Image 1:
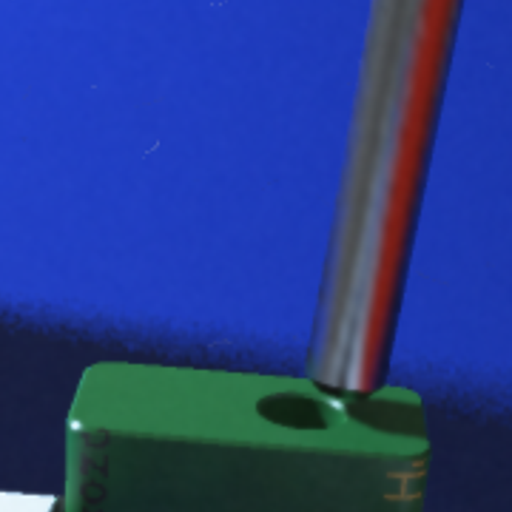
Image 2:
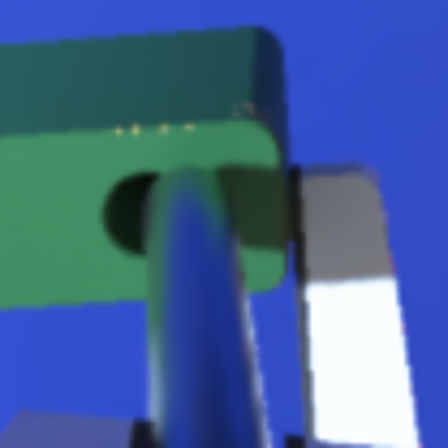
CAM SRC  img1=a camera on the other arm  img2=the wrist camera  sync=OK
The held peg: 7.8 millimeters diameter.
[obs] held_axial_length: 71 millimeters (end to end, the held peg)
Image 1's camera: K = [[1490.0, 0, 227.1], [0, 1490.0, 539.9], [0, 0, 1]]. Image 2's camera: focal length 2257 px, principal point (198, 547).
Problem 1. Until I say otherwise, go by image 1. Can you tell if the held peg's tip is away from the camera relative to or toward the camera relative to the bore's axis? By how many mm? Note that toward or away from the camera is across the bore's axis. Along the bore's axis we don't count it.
Away, 1.7 mm

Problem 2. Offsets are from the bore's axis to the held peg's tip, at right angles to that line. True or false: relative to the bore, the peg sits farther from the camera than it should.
True

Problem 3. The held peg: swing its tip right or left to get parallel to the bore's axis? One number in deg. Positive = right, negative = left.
4

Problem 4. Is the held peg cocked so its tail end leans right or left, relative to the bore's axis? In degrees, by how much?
Right, 4°

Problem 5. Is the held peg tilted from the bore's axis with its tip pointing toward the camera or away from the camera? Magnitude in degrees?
Toward, 7°

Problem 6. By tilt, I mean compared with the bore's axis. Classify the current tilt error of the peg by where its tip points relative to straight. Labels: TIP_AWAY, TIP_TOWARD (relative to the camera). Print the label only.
TIP_TOWARD

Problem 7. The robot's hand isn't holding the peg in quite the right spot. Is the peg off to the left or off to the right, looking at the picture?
It's off to the right.

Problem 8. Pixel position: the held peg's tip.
(341, 391)

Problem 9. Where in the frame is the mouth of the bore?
(302, 410)

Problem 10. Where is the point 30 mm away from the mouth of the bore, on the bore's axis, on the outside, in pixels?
(336, 81)

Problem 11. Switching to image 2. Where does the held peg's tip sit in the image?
(189, 205)

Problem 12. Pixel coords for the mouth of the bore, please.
(151, 216)

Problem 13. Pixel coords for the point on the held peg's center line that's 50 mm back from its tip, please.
(206, 413)

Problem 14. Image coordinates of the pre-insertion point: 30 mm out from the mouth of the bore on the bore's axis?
(127, 374)

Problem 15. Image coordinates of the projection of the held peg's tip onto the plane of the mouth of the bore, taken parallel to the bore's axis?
(190, 198)

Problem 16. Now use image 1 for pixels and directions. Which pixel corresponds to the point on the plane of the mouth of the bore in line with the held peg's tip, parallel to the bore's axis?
(340, 407)

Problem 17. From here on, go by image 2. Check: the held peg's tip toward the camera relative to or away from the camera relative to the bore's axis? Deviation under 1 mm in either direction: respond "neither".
Toward

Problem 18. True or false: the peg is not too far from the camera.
True

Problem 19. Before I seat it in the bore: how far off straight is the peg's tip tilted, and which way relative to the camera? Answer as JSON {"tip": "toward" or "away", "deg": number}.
{"tip": "away", "deg": 8}
